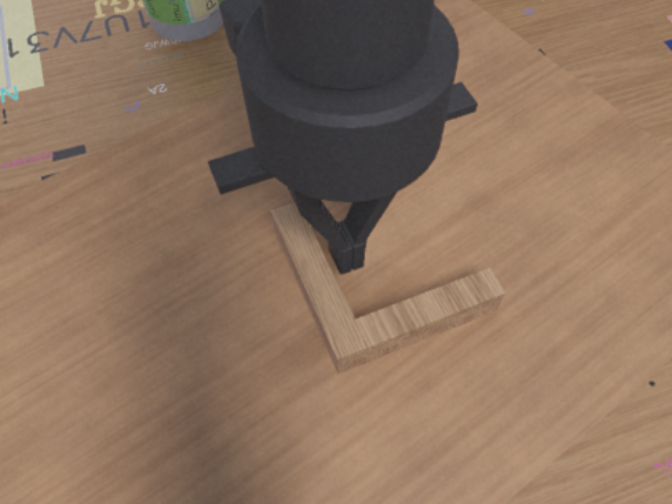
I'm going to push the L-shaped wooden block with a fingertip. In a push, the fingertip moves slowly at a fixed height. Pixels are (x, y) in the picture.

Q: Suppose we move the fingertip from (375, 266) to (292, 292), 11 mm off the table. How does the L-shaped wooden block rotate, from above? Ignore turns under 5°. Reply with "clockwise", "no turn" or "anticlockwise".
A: anticlockwise
